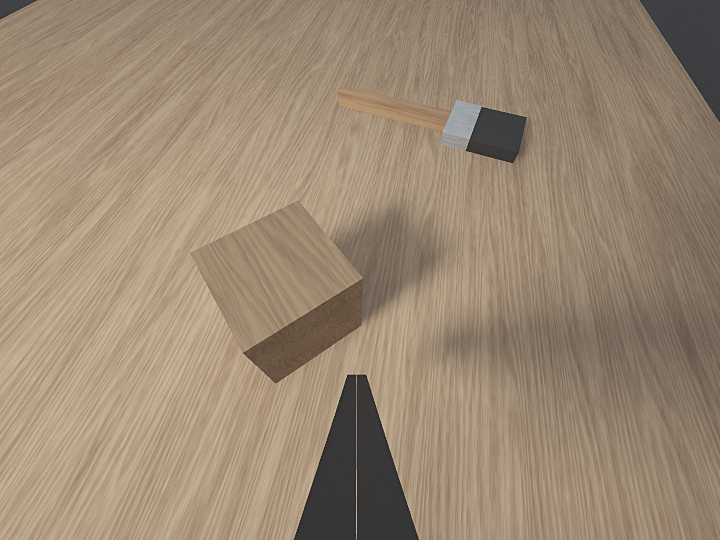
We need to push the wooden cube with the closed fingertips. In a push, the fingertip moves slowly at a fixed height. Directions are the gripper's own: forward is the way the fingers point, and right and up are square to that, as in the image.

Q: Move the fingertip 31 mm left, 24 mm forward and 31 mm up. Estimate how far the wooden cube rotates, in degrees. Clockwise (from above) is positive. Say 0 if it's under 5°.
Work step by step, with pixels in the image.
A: The push goes from [356, 389] to [296, 308].
In the image, it goes mostly up.
The center of mass is at [286, 294]. Projected to the push's height, it's at [281, 281].
The push's line passes through the center of mass.
Pushing up, through the center of mass, slides it with almost no turn.
Answer: 0

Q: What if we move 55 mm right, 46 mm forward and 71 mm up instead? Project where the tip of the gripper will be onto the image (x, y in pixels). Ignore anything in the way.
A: [453, 231]

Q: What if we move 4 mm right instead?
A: [366, 389]

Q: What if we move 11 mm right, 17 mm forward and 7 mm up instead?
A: [379, 360]

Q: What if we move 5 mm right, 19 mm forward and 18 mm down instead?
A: [365, 404]
